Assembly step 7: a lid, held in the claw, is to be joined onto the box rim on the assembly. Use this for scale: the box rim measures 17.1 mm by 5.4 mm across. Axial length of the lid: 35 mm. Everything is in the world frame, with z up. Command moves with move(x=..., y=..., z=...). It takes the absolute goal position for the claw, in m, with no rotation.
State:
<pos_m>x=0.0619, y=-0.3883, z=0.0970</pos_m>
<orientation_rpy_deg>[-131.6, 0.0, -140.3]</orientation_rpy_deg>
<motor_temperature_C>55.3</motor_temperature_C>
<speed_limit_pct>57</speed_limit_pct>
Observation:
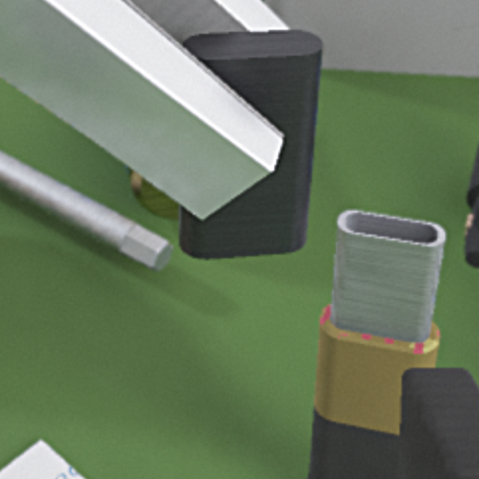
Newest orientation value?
[-131.6, 0.0, -140.3]
